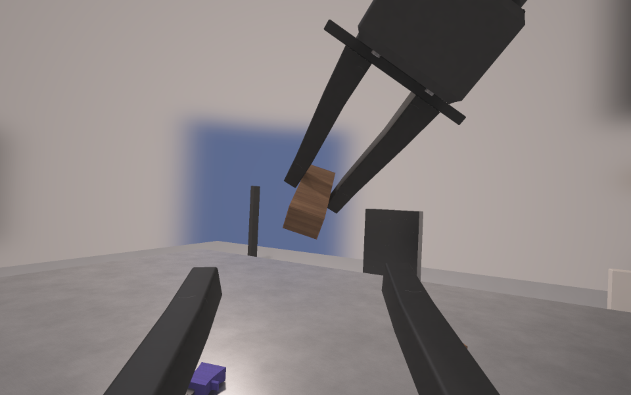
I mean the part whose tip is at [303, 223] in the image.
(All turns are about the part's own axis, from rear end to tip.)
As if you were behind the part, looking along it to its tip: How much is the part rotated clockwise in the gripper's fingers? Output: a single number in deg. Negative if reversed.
+15
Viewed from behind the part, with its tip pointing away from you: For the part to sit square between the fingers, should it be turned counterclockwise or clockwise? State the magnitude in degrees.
15° counterclockwise
